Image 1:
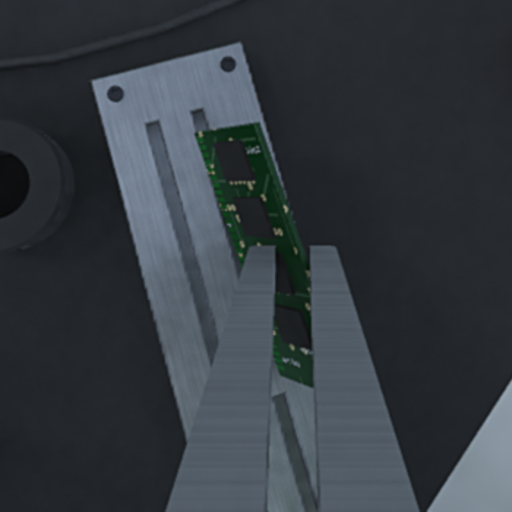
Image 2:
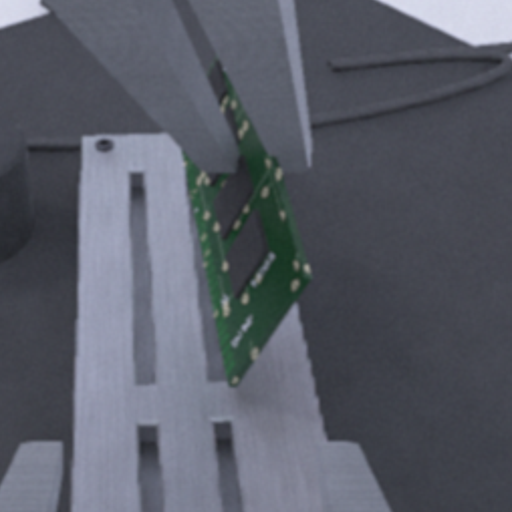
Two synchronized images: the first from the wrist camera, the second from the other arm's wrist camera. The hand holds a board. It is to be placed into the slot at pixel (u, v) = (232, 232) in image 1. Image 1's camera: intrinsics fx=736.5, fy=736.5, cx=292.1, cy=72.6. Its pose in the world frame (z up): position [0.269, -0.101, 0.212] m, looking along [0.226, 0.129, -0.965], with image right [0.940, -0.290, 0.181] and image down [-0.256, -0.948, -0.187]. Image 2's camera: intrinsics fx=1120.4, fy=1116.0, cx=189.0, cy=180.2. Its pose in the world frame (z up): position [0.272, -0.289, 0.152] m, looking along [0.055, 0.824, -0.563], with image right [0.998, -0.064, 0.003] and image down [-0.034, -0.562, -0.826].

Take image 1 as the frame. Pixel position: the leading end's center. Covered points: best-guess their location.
(239, 254)

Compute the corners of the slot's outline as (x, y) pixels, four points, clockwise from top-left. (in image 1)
(191, 111), (203, 108), (274, 357), (263, 361)

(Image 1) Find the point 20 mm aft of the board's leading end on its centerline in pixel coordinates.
(281, 260)

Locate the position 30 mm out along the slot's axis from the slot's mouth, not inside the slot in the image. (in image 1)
(245, 235)

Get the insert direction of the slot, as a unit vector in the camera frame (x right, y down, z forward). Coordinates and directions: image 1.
[-0.18, 0.19, 0.97]

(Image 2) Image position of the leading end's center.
(203, 246)

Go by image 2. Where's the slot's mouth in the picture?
(203, 260)

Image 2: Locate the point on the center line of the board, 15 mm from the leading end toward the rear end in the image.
(234, 193)

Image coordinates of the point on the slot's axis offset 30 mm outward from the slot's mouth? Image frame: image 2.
(204, 135)

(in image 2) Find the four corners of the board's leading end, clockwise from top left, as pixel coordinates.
(177, 135), (184, 137), (234, 382), (226, 381)

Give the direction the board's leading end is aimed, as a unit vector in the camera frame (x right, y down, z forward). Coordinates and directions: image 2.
[-0.38, 0.69, 0.61]

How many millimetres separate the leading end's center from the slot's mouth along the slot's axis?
7.9 mm

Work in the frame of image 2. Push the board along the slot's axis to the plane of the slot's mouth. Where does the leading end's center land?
(202, 278)

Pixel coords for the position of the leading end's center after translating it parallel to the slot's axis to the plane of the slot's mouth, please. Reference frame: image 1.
(236, 252)

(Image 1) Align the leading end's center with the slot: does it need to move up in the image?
Yes

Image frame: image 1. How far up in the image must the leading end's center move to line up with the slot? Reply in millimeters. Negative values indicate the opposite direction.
5.4

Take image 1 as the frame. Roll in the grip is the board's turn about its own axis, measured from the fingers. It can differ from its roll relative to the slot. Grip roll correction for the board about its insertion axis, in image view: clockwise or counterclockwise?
clockwise

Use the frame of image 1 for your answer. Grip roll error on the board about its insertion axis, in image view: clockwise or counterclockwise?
counterclockwise

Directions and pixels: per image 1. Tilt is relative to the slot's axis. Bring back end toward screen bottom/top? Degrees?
Toward screen top, 2°

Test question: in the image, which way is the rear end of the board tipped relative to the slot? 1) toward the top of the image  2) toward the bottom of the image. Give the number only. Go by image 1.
2

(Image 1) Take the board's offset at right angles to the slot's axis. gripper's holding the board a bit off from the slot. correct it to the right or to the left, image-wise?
to the left

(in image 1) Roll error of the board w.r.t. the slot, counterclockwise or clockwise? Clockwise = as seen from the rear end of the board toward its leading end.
Counterclockwise

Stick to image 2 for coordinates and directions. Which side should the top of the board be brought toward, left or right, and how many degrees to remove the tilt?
Left, 22°

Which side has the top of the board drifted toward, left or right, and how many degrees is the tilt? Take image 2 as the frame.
Right, 22°
